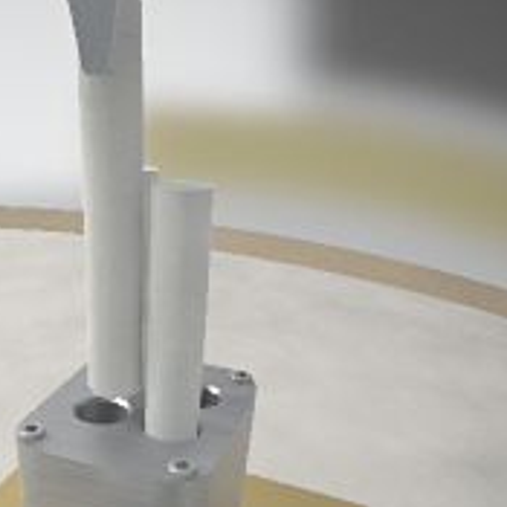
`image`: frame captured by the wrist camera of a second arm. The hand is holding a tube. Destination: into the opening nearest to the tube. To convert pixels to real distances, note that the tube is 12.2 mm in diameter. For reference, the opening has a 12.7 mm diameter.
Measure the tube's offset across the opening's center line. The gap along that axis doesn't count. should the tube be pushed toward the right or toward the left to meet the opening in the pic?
toward the left
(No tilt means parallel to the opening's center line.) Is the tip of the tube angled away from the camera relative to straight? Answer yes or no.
yes
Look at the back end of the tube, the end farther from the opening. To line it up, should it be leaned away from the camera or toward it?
Away
